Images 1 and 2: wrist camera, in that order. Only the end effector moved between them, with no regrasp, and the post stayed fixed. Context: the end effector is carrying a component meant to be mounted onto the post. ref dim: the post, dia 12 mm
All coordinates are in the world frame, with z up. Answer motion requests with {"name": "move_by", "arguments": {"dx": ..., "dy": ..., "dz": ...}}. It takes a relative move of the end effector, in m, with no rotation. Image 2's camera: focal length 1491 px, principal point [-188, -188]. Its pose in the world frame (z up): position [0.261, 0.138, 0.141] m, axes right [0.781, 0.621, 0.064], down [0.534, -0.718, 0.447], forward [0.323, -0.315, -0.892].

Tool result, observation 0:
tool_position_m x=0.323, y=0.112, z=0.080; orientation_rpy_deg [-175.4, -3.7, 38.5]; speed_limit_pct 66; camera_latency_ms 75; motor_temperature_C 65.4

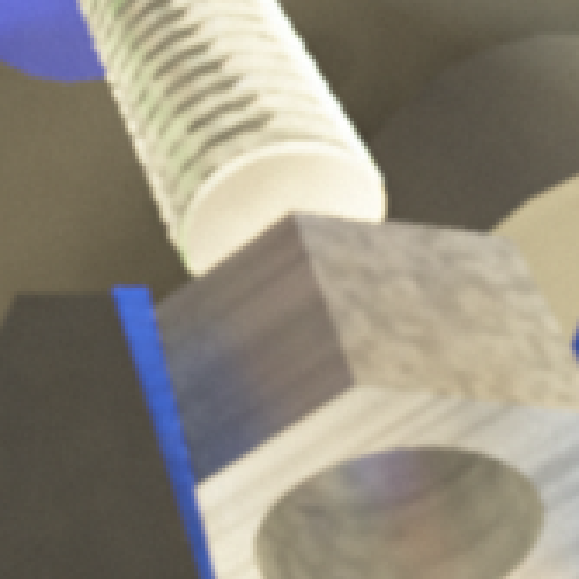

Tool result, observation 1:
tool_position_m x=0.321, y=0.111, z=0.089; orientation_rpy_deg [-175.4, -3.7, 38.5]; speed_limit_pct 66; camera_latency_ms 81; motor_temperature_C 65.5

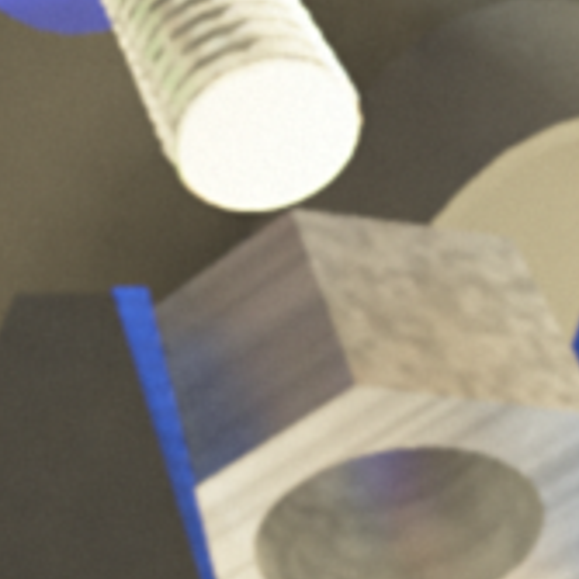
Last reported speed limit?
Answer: 66%
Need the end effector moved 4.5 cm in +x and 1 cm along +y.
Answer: {"name": "move_by", "arguments": {"dx": 0.045, "dy": 0.010, "dz": 0.000}}
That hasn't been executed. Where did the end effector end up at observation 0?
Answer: x=0.323, y=0.112, z=0.080
